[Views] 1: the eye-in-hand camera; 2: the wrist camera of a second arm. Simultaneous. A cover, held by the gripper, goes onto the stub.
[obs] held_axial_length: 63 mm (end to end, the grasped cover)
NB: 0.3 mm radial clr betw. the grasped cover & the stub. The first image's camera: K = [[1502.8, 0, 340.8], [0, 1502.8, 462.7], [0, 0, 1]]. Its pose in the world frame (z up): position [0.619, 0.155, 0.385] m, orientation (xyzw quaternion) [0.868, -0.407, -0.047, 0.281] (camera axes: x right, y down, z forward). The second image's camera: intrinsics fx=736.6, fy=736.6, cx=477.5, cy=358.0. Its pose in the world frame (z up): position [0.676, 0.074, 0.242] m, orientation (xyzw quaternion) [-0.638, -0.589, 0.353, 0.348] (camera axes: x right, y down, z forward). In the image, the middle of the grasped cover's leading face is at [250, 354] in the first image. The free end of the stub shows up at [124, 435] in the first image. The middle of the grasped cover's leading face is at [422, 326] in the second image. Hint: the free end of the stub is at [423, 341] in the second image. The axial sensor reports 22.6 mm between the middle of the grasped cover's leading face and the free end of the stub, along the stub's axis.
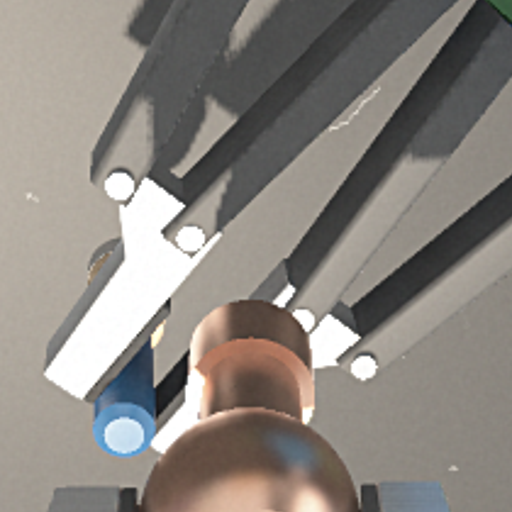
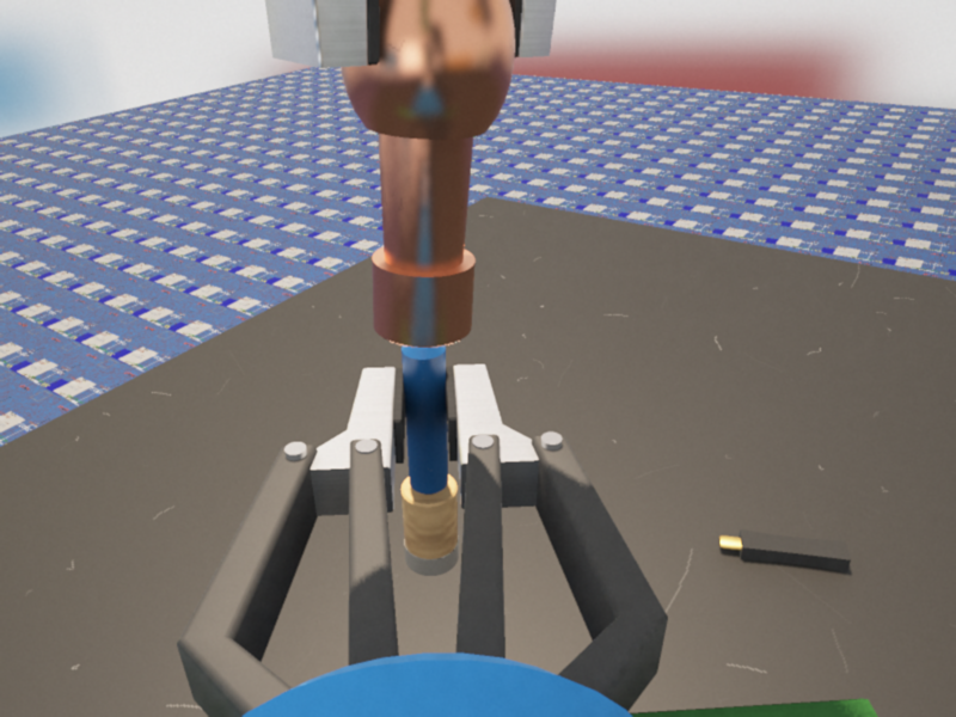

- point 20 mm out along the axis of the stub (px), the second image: [420, 268]

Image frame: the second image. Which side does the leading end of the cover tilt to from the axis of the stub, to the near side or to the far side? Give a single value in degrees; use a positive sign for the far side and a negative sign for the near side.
-3

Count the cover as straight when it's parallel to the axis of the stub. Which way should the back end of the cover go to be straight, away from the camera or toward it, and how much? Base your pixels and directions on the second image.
Toward the camera, 3 degrees.
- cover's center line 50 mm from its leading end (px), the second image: [427, 53]

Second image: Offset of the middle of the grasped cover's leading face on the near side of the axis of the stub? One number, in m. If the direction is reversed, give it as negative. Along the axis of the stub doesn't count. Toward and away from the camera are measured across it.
+0.034

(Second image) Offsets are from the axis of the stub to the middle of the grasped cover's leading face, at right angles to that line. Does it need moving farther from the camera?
Yes.
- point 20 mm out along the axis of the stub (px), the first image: [123, 493]
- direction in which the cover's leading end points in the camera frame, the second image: [-0.05, 0.88, 0.47]
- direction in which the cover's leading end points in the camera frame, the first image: [-0.05, -0.51, 0.86]

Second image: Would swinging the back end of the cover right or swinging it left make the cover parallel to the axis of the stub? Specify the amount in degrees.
left, 3°

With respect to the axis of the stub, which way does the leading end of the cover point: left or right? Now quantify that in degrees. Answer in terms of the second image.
left, 3°
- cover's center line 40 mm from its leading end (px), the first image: [250, 485]
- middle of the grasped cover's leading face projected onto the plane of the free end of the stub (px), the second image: [426, 419]
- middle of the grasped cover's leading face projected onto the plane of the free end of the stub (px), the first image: [241, 296]

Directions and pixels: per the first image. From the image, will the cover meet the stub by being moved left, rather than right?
Yes

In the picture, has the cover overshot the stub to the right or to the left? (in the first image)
It has overshot to the right.

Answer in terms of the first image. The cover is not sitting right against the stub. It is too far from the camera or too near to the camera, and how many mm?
Too near to the camera, by 26 mm.

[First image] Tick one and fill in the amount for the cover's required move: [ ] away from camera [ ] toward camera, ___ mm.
Away from camera, 26 mm

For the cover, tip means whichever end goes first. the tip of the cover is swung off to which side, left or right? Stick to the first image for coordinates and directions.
right

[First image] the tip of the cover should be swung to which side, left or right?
left
